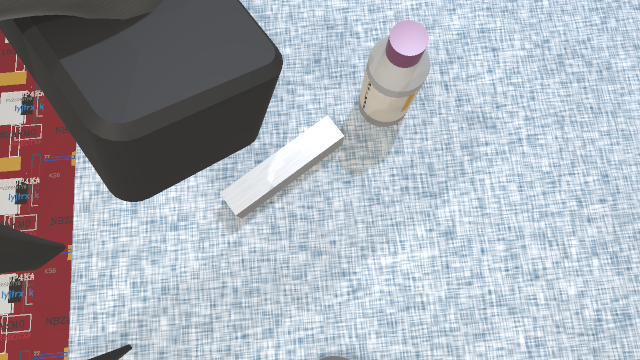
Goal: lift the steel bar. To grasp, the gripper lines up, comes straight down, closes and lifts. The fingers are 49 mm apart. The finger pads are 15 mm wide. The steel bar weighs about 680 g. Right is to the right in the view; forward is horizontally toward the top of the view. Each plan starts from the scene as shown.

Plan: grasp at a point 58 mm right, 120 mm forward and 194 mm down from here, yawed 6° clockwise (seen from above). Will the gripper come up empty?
Yes.

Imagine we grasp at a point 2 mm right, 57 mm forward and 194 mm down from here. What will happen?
The fingers miss it, and close on air.

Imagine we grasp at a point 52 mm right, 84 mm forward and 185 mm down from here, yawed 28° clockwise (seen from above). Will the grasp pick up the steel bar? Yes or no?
No

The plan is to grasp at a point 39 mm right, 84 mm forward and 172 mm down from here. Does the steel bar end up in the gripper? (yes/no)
no
